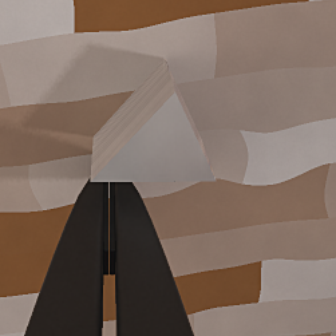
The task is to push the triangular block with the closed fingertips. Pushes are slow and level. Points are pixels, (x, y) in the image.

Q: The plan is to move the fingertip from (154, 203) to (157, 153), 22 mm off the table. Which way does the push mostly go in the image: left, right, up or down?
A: up

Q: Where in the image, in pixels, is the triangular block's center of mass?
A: (156, 131)

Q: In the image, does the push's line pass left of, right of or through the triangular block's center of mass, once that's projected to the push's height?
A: Through it

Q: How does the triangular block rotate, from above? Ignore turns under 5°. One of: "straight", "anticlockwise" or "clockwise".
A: straight
